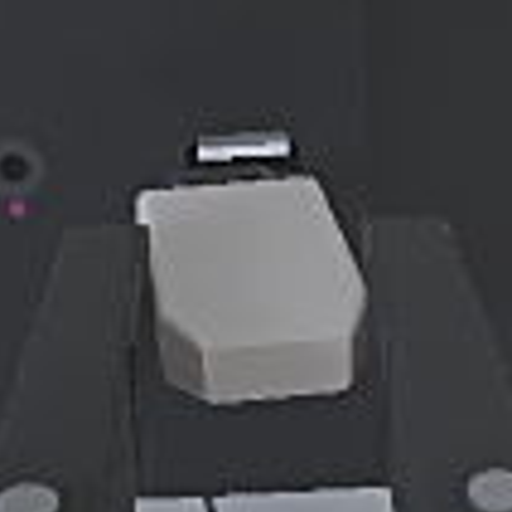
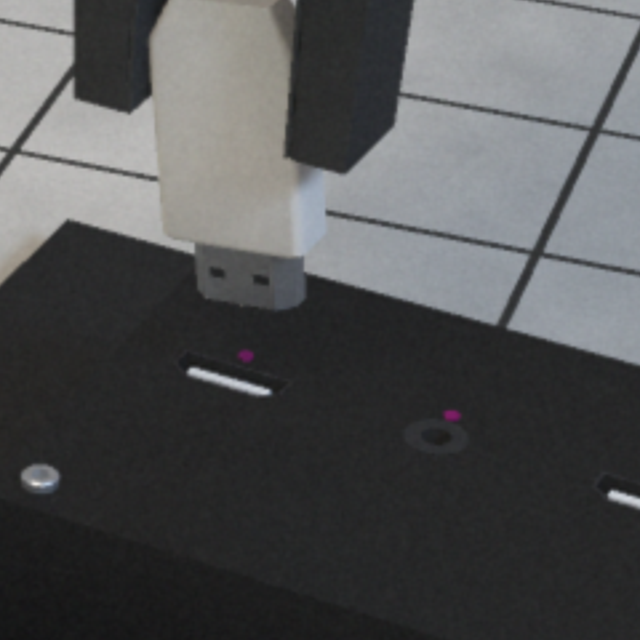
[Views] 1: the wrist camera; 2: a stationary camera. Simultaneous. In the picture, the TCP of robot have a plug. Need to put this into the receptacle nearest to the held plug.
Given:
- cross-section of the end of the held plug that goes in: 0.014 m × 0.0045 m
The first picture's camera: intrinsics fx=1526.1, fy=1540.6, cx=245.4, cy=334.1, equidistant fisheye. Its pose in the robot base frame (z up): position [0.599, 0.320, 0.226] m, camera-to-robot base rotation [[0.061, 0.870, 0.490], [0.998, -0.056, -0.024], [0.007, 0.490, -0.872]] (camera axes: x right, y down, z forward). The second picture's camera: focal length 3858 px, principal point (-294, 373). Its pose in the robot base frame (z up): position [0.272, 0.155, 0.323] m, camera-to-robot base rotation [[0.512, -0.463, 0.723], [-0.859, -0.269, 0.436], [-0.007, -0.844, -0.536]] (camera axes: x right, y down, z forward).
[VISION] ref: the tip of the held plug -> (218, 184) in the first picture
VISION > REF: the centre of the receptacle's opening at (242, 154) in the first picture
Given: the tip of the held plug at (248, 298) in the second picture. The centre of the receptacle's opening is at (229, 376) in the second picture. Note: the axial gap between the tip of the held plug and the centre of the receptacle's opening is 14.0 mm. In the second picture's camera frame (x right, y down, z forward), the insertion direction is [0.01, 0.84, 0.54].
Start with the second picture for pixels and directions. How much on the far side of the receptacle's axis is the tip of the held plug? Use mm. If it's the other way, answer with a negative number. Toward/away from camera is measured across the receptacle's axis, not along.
-3.1
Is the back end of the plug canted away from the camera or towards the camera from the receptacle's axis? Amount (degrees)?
3.0° away
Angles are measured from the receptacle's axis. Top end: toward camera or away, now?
away
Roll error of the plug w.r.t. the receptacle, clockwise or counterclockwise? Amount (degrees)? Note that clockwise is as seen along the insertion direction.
1.8° clockwise
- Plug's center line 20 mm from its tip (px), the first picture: (242, 261)
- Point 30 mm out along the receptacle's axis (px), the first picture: (243, 263)
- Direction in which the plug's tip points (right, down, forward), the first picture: [-0.14, -0.48, 0.87]
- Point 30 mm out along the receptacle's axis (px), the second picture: (244, 176)
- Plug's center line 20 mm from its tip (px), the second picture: (239, 157)
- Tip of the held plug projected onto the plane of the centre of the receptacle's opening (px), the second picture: (241, 389)
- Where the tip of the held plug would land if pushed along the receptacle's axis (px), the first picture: (219, 138)
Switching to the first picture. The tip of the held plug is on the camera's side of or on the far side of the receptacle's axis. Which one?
Camera's side
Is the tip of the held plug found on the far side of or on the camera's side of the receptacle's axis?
Camera's side
